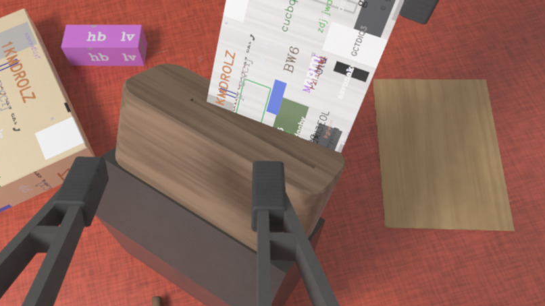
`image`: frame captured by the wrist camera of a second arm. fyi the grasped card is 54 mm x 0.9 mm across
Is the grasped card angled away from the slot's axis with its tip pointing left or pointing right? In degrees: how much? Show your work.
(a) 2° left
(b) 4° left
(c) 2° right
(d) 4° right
Tip at (272, 126)
30 mm back along its center line: (294, 51)
If it were straight, that would be at (298, 53)
The difference has a component of 4.0 px left
At about 2.98 px/mm, that's 4.0 / 2.98 = 1.3 mm
Its rear end leans asin(1.3 / 30) = 2° that way, so its tip points right
So: c
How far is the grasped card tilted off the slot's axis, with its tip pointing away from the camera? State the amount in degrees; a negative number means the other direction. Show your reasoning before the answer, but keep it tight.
If it were straight, the grasped card would be seen about 59° from end-on
It's seen about 60° from end-on
Its rear end leans 60 - 59 = 1° away from the camera, so its tip points towards the camera
So: -1
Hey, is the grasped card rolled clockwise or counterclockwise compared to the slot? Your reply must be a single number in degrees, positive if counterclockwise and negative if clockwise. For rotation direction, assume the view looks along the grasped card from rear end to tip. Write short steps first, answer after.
Across its tip, its midline runs from (210, 102) to (337, 151)
Matched to the slot, that would run from (215, 98) to (334, 156)
So it's rolled about 9° counterclockwise
So: 9
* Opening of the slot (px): (251, 131)
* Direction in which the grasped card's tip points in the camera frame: [-0.20, 0.76, 0.62]
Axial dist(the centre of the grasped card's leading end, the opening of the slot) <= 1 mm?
No
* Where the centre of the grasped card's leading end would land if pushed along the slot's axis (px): (268, 135)
